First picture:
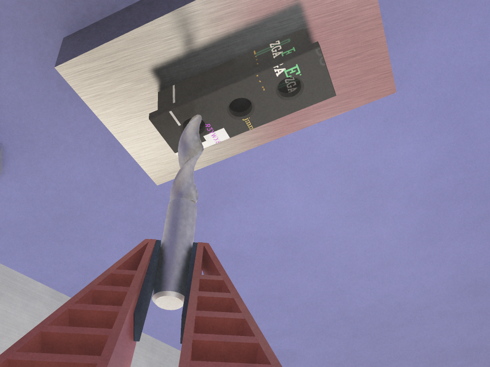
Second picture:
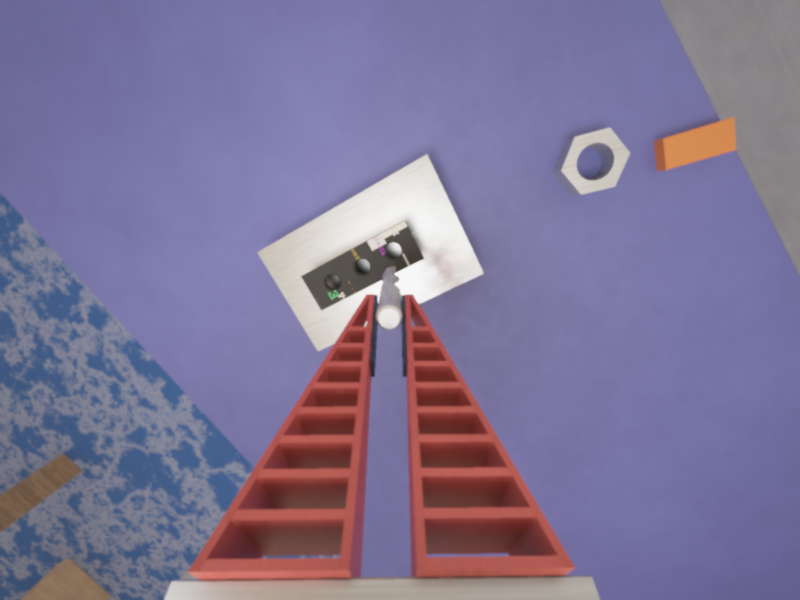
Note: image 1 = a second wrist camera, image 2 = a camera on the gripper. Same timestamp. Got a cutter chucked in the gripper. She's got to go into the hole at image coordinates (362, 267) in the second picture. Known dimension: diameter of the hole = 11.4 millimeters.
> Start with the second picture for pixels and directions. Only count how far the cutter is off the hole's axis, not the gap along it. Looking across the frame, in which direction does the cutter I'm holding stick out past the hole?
To the right.
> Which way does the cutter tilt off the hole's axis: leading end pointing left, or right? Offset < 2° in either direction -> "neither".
Left
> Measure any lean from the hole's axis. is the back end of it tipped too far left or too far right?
right
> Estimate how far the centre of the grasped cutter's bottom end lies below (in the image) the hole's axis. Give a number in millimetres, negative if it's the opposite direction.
1.4
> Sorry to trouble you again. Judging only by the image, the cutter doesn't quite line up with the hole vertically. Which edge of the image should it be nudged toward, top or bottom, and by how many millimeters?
Top, 1.4 mm
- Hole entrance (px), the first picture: (240, 108)
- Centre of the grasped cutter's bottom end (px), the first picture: (194, 123)
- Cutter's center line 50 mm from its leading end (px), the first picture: (182, 206)
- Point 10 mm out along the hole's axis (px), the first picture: (243, 121)
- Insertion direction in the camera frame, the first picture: [-0.12, -0.72, 0.68]
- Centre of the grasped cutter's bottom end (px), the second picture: (391, 273)
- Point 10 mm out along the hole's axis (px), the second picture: (358, 269)
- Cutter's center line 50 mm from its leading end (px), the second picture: (390, 293)
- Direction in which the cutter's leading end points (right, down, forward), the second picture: [-0.01, -0.28, 0.96]
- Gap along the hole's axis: 12.4 mm
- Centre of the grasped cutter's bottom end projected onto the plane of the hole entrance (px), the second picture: (393, 269)
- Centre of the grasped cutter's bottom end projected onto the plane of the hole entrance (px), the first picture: (193, 106)
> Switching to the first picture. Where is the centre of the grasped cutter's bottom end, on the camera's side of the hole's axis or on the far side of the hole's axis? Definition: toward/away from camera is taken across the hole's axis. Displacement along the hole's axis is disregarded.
Camera's side
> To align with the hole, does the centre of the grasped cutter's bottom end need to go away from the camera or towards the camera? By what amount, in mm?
Away, 4.7 mm
